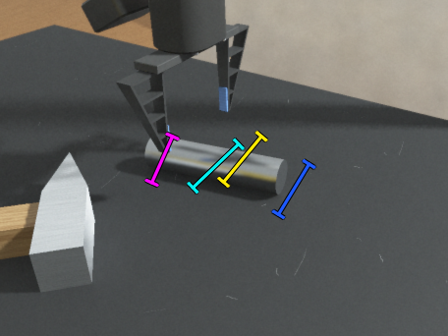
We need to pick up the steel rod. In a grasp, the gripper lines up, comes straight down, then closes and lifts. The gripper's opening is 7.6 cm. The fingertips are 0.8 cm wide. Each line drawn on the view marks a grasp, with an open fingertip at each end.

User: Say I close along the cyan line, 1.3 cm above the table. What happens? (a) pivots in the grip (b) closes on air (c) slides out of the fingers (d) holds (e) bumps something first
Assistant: d
